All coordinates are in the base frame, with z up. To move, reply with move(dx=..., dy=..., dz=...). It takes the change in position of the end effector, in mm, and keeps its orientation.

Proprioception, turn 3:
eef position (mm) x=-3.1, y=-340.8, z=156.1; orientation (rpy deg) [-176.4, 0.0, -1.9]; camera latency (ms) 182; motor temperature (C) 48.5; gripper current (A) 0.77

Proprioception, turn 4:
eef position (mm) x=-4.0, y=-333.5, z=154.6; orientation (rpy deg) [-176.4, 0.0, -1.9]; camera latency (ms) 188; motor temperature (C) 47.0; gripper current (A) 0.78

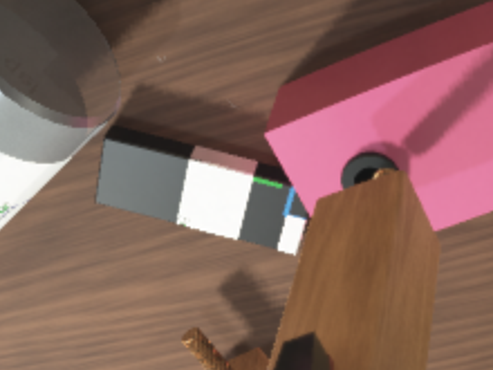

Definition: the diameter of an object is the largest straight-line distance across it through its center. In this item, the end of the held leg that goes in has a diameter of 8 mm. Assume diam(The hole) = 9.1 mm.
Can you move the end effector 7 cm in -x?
move(dx=-70.0, dy=0.0, dz=0.0)

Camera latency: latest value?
188 ms
